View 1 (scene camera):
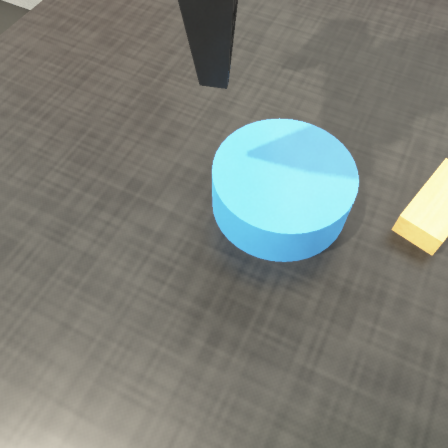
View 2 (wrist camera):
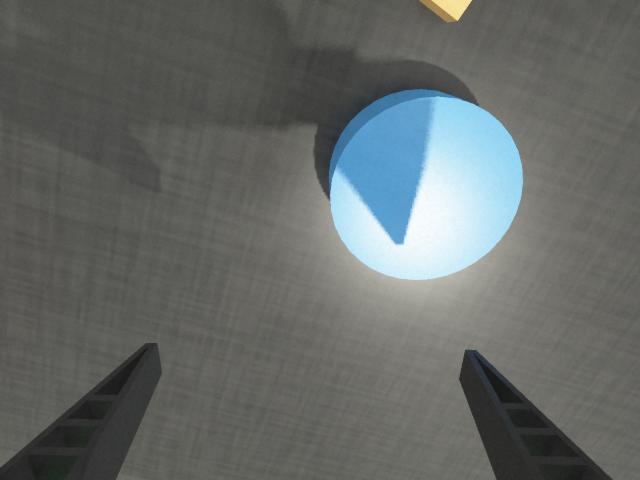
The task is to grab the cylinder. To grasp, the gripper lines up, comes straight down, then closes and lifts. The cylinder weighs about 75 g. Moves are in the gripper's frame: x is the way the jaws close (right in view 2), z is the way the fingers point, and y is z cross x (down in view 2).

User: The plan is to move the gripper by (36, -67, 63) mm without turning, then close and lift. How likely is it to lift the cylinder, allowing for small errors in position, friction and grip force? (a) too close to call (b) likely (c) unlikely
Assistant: c

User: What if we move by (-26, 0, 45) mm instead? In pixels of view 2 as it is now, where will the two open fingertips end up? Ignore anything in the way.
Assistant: (128, 274) and (353, 280)

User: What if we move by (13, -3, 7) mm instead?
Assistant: (212, 333) and (501, 340)

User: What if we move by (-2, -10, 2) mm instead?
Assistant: (152, 321) and (459, 328)

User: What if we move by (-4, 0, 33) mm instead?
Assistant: (182, 293) and (422, 298)

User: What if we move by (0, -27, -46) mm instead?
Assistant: (29, 421) and (586, 432)

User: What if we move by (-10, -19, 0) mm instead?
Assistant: (111, 296) and (436, 303)

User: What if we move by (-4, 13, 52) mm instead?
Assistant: (197, 296) and (405, 301)

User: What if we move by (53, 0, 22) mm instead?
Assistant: (350, 315) and (606, 321)
